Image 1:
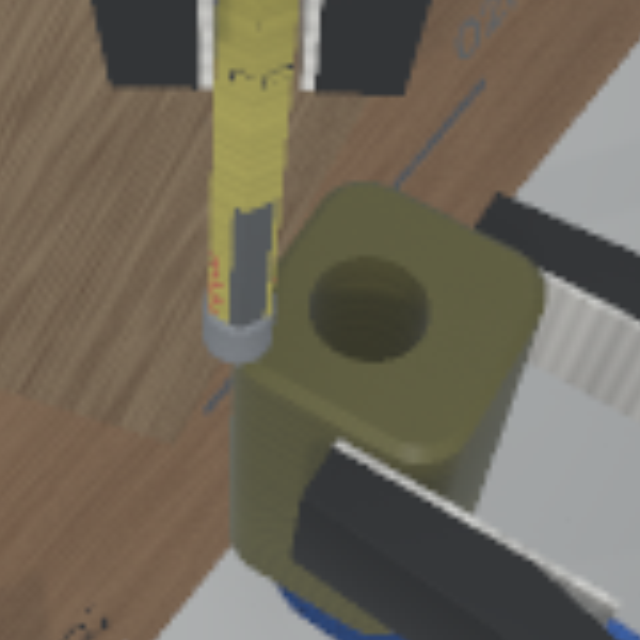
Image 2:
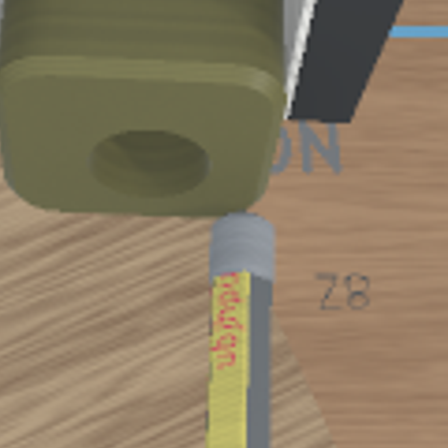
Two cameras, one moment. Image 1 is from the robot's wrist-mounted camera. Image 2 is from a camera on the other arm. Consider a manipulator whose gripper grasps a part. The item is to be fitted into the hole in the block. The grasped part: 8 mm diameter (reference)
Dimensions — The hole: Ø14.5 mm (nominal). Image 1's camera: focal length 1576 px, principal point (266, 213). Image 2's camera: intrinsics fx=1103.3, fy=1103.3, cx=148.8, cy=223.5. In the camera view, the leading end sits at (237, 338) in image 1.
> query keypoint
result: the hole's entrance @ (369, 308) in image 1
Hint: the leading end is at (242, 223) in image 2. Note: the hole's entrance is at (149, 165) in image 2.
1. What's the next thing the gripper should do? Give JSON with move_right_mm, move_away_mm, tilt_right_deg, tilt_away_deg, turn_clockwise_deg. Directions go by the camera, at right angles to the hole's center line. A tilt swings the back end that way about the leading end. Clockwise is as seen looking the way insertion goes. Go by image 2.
{"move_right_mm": -11.5, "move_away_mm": -11.7, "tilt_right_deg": 2, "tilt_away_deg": 0, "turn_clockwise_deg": 0}
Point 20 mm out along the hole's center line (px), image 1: (384, 216)
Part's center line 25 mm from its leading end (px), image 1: (244, 216)
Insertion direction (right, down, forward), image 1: [-0.02, 0.55, 0.84]
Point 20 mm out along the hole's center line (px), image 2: (143, 319)
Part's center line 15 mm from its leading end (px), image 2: (240, 331)
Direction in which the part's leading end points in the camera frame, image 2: [0.06, -0.86, 0.51]
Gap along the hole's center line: 1.0 mm
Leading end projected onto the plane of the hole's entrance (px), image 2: (242, 217)
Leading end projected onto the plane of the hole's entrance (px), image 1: (237, 342)
